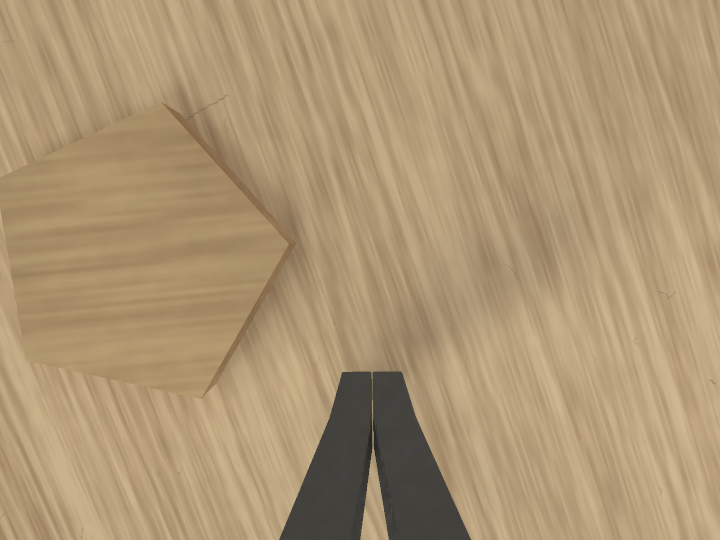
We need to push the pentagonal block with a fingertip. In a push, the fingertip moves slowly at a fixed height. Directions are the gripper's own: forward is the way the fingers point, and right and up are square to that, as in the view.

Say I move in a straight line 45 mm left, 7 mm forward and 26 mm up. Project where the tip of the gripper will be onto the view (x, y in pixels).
(217, 298)

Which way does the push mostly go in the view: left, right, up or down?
left

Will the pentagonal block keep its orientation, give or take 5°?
Yes
